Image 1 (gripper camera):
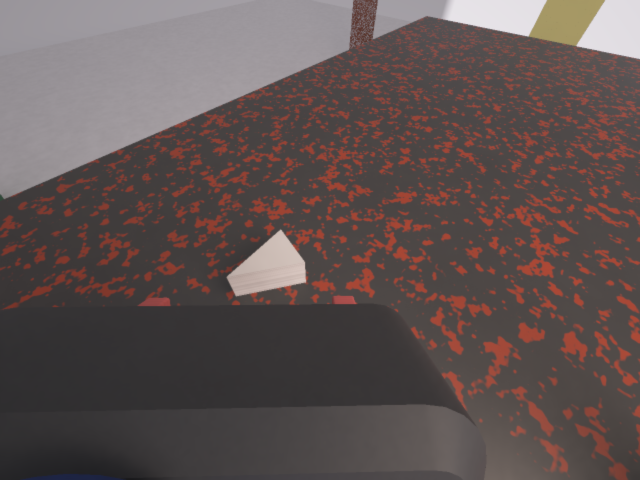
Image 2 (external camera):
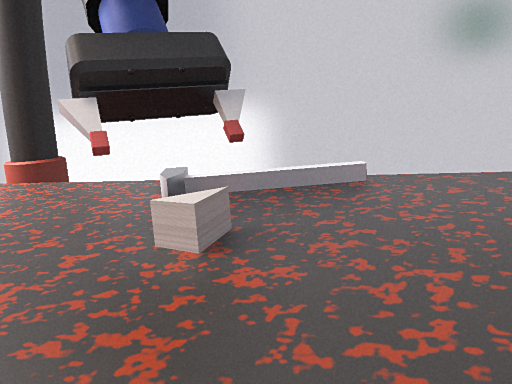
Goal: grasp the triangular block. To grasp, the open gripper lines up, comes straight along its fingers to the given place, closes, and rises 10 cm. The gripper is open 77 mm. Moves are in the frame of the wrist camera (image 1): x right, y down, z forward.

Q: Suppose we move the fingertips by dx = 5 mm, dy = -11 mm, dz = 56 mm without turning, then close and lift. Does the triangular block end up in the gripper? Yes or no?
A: Yes
